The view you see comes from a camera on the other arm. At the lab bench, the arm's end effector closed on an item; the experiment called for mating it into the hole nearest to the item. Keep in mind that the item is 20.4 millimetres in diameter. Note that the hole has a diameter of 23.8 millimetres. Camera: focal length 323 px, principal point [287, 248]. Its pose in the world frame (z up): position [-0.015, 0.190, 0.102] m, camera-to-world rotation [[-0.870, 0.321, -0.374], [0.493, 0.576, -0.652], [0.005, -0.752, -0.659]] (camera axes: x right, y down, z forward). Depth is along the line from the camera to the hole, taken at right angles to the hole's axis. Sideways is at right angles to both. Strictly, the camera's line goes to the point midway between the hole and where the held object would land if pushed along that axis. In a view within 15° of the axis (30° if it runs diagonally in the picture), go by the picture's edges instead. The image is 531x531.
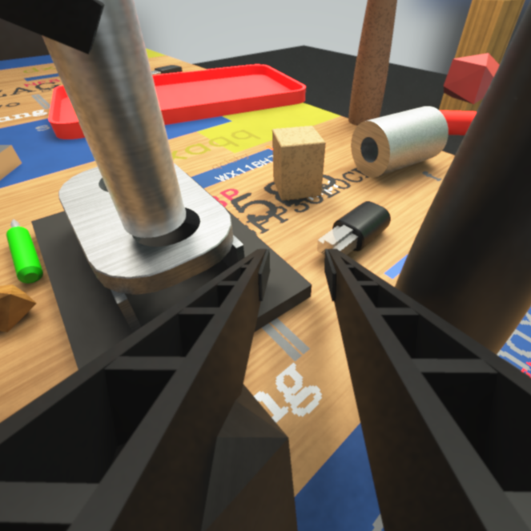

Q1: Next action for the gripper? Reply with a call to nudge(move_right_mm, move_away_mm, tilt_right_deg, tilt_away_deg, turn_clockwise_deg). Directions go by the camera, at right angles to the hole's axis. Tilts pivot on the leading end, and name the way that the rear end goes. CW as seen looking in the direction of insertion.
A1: nudge(2.9, 2.5, 0, 2, 0)

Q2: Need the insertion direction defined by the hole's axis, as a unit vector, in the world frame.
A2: [0.00, 0.00, -1.00]

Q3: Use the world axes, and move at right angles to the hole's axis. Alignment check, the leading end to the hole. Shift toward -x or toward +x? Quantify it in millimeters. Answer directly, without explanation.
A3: -x, 3 mm

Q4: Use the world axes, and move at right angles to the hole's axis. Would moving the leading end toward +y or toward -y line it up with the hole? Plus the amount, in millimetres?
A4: -y, 2 mm

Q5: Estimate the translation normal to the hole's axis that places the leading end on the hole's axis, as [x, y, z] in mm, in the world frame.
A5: [-3.1, -2.3, 0.0]
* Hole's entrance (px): [166, 224]
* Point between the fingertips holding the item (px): [102, 21]
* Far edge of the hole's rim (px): [161, 208]
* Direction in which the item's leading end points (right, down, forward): [-0.02, 0.73, 0.68]
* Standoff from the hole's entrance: 6 mm
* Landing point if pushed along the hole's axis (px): [159, 230]
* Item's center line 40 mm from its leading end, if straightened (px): [113, 91]
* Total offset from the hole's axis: 4 mm
